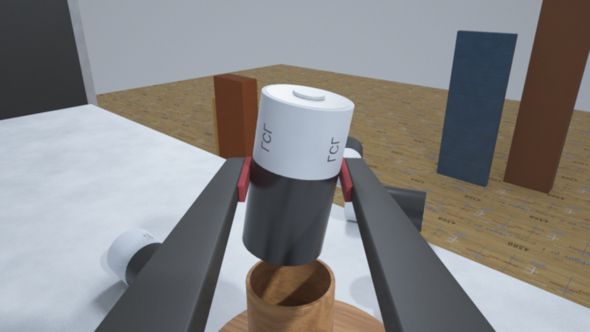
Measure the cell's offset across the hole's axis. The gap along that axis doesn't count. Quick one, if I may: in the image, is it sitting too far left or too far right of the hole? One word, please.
left
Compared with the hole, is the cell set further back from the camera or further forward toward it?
Further back
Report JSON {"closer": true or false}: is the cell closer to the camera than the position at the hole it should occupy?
{"closer": false}
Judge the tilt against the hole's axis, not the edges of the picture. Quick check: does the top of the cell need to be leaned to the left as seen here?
Yes.
